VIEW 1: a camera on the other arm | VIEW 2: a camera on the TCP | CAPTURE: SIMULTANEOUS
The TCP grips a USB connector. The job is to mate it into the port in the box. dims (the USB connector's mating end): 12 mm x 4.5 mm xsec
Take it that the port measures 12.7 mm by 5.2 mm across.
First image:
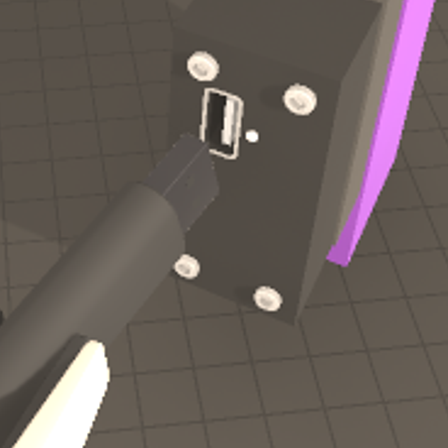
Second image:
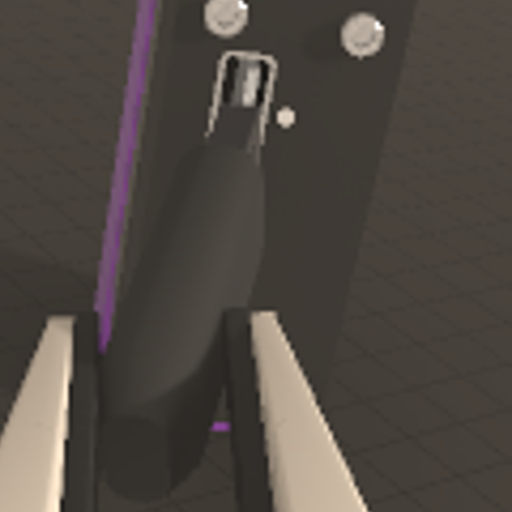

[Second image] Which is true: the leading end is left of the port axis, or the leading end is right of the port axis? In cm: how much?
0.06 cm left
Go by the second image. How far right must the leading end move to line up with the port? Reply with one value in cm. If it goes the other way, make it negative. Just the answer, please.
0.06
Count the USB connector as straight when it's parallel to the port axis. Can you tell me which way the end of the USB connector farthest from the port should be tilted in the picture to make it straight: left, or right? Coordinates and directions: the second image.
Right
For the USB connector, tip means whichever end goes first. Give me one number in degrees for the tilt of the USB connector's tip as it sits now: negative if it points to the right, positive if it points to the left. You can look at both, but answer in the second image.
-14°
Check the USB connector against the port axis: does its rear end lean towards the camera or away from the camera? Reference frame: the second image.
Away
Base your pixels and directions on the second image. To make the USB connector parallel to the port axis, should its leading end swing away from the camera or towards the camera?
Away
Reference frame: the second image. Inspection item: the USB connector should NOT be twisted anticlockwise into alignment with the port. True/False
True
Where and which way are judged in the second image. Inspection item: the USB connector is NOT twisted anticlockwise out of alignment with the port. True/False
False
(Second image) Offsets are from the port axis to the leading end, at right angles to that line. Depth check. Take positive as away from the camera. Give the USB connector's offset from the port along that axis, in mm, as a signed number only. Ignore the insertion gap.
+2.1
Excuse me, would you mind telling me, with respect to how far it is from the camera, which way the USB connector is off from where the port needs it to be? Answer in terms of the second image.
Too far from the camera
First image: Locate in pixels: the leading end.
(203, 161)
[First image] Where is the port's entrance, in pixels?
(220, 124)
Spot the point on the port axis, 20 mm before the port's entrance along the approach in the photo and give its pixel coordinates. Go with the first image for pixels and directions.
(168, 209)
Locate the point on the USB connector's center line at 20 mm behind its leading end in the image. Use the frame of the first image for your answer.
(125, 253)
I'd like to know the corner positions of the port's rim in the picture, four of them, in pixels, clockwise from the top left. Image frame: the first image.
(208, 89), (239, 100), (232, 157), (203, 146)
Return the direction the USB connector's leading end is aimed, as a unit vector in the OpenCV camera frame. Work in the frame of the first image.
[0.61, -0.65, 0.46]
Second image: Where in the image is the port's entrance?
(240, 109)
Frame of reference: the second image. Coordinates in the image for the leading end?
(240, 149)
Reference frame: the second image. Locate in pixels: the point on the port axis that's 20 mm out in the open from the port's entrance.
(250, 178)
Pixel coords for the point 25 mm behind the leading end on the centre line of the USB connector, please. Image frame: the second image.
(198, 275)
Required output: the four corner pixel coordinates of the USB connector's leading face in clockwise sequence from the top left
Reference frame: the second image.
(220, 101), (260, 104), (260, 195), (222, 192)
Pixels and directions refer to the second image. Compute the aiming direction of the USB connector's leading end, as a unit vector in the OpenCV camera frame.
[0.17, -0.61, 0.77]
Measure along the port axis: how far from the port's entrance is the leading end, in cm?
0.69 cm
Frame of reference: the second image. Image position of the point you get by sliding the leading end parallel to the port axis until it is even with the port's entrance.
(237, 127)
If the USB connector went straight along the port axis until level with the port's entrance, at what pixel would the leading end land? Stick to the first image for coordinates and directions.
(220, 133)
